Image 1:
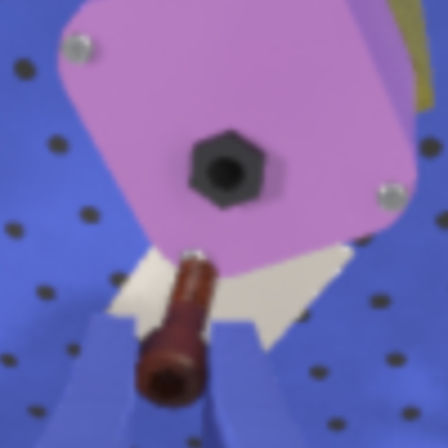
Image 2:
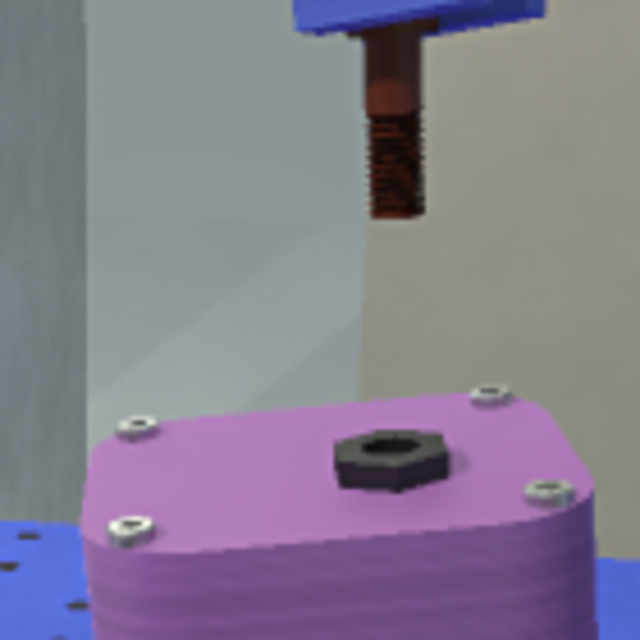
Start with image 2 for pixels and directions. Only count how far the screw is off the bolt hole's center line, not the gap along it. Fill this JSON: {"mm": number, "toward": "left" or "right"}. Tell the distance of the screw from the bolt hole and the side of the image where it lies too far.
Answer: {"mm": 2, "toward": "right"}
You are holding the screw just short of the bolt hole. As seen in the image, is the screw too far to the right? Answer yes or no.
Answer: Yes
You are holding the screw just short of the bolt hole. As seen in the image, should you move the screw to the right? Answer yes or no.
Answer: No
